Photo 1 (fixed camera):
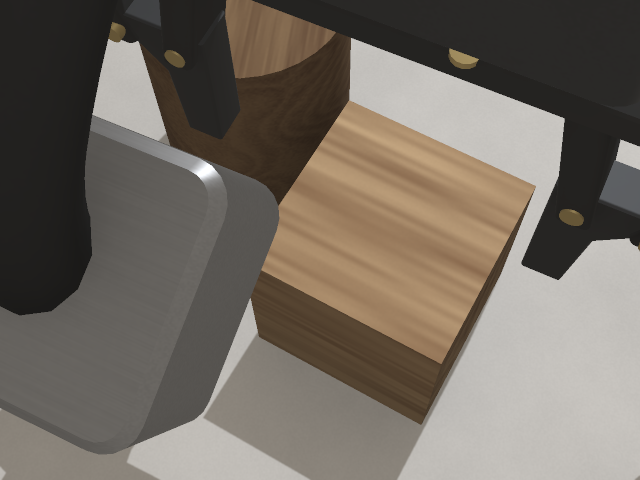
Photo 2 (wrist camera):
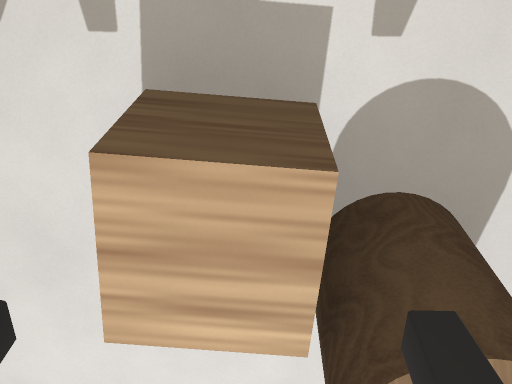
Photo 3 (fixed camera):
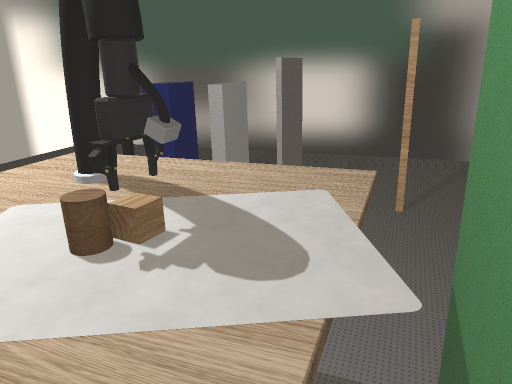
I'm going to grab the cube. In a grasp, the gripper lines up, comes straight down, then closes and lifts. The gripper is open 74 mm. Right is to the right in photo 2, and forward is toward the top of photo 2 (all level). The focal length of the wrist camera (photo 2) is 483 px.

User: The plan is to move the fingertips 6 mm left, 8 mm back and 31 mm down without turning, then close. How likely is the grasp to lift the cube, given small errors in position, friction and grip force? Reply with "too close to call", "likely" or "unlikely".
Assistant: unlikely
